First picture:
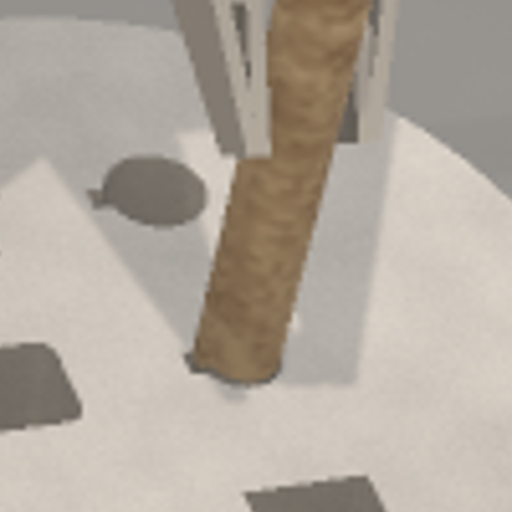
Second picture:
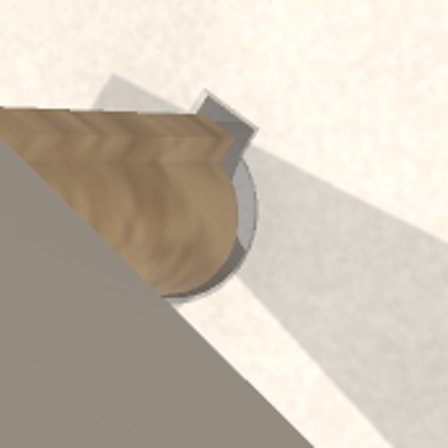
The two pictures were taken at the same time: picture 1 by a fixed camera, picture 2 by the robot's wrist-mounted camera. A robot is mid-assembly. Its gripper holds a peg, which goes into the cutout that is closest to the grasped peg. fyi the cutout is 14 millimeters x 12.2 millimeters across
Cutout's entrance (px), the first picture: (239, 355)
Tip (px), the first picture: (242, 353)
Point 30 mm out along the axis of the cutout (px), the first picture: (279, 200)
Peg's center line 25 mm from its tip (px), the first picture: (274, 225)
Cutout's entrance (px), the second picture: (169, 208)
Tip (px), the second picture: (164, 213)
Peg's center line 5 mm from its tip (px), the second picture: (130, 215)
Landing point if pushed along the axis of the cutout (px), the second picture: (165, 213)
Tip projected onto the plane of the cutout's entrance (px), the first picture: (242, 354)
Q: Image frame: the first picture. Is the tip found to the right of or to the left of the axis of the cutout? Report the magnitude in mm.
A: 0.4 mm right
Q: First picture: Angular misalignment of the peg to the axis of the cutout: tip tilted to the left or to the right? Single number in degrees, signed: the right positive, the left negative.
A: 0.5
